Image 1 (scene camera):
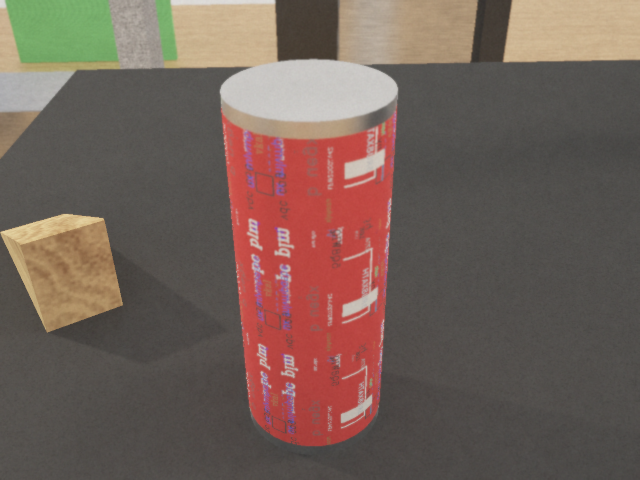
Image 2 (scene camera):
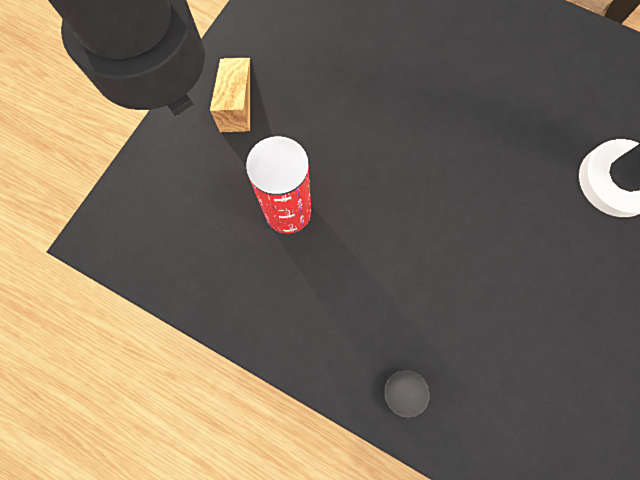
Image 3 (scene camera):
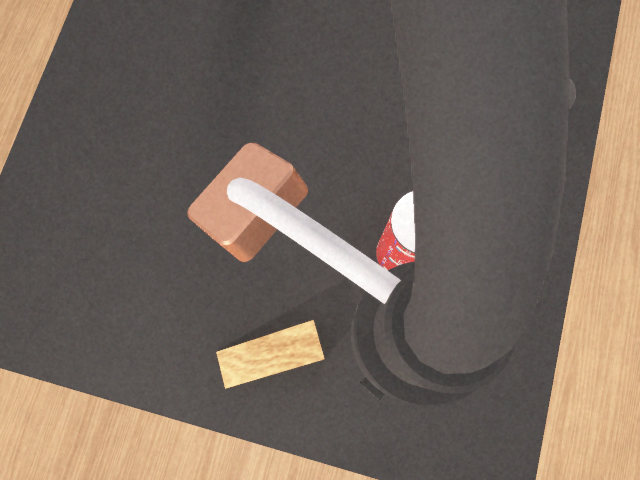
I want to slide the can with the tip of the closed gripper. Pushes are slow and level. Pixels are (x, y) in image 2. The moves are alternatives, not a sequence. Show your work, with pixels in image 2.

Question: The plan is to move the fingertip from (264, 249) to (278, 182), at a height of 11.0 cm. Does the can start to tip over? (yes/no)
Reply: Center of mass: (283, 192)
The push is 11.0 cm up, and the edge of the base is 2.6 cm past the center of mass.
Tipping takes table friction over about 0.2, and most tables have more.
Answer: yes

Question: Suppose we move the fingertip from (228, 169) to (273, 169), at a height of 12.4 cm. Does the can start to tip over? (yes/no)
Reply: Center of mass: (283, 192)
The push is 12.4 cm up, and the edge of the base is 2.6 cm past the center of mass.
Tipping takes table friction over about 0.2, and most tables have more.
Answer: yes
